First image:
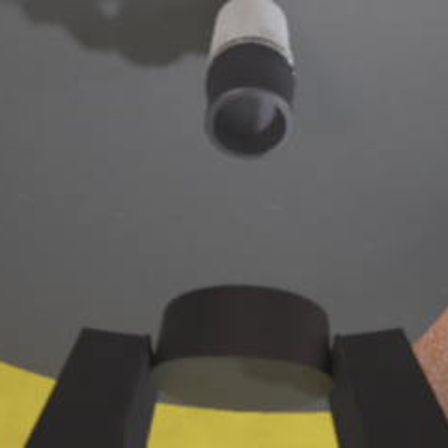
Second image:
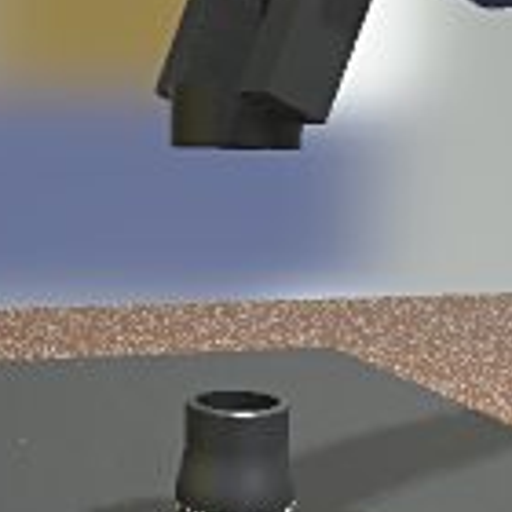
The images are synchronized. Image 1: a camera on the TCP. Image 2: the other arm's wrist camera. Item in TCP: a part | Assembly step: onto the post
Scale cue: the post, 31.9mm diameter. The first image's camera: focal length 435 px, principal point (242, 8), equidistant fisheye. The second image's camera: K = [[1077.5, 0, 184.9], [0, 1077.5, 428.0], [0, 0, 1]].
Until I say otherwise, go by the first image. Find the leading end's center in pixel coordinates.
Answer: (245, 325)
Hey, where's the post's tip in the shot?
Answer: (249, 127)
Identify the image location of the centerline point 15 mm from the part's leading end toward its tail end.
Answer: (241, 382)
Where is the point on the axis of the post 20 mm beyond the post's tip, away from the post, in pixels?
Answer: (248, 164)
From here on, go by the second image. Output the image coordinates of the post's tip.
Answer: (237, 400)
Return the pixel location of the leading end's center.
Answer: (235, 148)
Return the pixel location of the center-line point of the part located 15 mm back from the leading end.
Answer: (237, 93)
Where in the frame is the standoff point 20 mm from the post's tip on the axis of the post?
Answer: (239, 336)
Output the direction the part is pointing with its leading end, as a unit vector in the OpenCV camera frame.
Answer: [-0.02, 0.97, 0.23]
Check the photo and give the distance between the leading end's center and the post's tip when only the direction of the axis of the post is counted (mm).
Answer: 74.8 mm
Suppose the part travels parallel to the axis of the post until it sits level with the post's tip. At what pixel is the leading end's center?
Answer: (228, 401)
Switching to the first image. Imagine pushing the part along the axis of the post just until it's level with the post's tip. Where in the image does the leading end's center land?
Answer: (249, 134)
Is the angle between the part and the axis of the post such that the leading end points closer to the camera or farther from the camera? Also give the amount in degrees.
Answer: Farther, 1°
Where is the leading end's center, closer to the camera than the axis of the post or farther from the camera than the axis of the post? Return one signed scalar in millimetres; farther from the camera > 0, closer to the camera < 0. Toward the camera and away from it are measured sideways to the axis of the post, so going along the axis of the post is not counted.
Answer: 3.3
